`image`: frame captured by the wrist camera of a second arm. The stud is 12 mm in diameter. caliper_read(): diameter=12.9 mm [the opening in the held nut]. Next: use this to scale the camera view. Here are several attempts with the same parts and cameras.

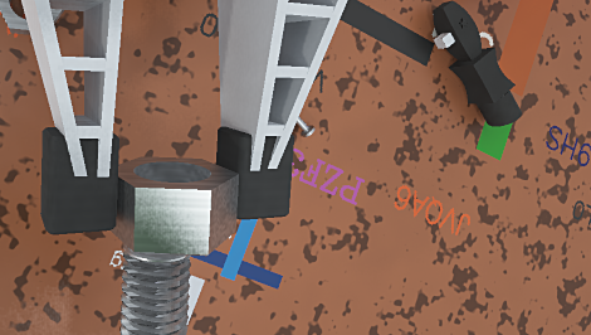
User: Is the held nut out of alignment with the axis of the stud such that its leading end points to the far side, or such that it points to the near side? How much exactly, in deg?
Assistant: 2° to the far side
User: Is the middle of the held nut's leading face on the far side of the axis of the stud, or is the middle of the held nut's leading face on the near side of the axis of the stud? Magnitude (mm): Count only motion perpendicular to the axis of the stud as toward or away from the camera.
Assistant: 0.5 mm to the near side
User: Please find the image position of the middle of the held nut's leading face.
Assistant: (170, 230)
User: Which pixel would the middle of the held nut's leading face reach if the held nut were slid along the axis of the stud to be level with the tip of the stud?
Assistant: (169, 246)

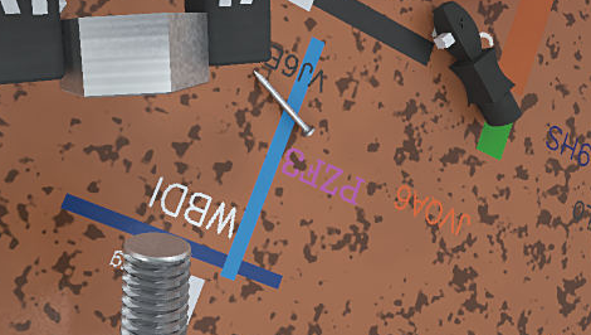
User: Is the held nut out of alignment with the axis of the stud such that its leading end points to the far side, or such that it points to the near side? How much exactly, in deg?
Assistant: 4° to the far side
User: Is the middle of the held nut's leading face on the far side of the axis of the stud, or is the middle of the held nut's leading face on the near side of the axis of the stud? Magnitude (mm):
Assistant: 8.6 mm to the near side
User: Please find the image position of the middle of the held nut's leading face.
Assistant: (134, 86)
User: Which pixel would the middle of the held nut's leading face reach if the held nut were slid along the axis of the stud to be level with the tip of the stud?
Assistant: (126, 264)

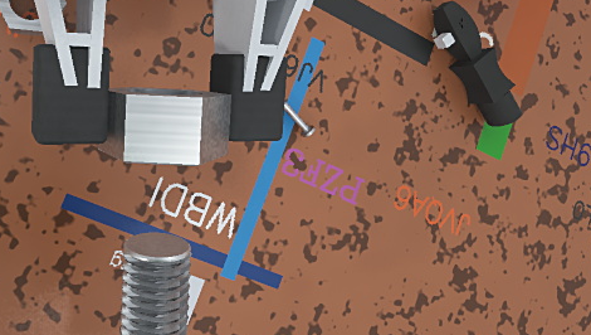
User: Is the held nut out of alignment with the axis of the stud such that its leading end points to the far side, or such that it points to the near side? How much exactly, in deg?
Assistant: 0°
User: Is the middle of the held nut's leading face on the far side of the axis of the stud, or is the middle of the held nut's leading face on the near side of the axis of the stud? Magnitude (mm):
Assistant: 0.0 mm
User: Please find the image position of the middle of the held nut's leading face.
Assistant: (161, 152)
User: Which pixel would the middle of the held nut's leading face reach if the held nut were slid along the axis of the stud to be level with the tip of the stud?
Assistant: (157, 244)

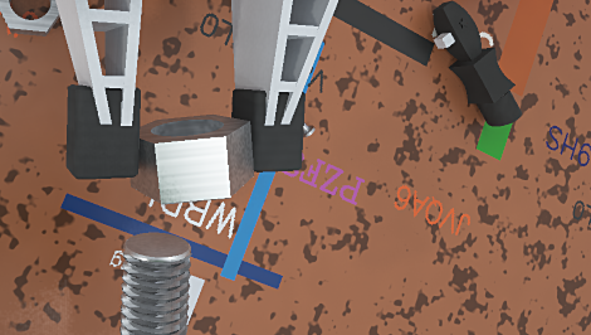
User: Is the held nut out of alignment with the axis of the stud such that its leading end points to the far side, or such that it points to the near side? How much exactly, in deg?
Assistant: 4° to the far side
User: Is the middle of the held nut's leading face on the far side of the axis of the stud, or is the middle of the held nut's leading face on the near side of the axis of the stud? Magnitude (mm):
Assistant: 5.2 mm to the far side
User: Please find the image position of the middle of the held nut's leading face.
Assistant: (192, 182)
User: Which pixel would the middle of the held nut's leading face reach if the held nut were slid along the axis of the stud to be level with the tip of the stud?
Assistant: (189, 235)

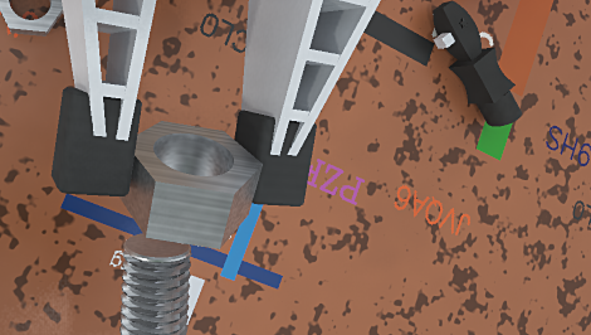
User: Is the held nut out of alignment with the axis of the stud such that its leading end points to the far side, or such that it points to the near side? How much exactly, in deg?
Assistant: 19° to the far side
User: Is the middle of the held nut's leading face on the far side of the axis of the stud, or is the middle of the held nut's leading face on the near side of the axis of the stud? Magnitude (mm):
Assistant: 1.2 mm to the near side
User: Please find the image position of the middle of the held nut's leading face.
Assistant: (182, 205)
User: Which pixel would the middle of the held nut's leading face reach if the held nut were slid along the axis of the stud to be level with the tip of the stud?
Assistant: (180, 248)

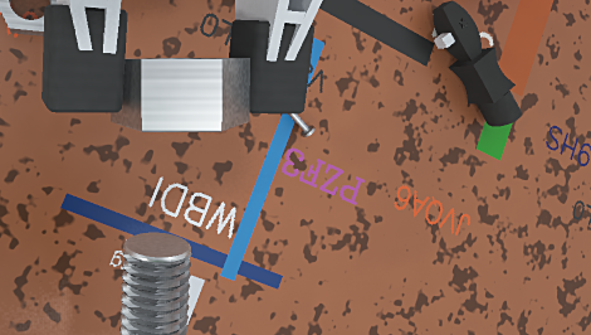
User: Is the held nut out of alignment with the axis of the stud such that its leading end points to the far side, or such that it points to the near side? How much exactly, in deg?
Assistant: 1° to the far side
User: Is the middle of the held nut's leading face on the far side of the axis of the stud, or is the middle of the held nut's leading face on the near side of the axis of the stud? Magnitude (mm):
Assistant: 3.2 mm to the near side
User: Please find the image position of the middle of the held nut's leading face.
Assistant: (179, 122)
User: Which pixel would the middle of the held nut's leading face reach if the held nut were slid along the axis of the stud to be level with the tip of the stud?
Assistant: (173, 252)

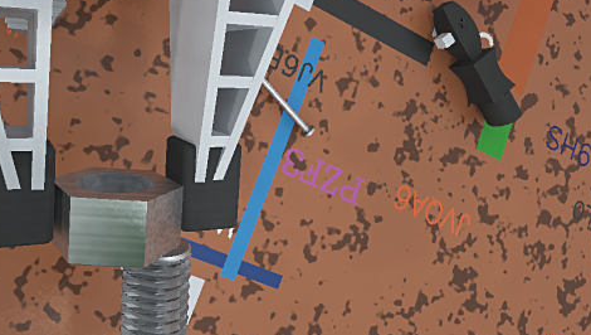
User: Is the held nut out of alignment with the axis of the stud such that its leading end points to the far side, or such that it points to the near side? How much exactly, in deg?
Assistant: 0°
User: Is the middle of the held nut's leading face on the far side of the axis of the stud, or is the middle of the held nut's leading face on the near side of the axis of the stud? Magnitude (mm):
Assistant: 2.1 mm to the near side
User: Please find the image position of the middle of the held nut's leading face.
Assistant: (113, 242)
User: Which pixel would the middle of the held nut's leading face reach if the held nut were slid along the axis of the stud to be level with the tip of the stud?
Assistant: (113, 247)

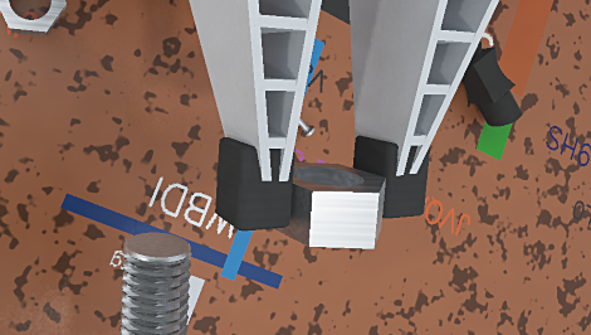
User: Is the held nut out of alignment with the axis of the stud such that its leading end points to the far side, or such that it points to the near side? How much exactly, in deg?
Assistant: 3° to the far side
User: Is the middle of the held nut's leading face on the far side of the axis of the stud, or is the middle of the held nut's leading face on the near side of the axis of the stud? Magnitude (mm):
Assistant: 16.9 mm to the far side
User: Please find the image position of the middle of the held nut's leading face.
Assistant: (323, 227)
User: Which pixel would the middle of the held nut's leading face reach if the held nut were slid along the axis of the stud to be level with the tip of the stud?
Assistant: (322, 230)
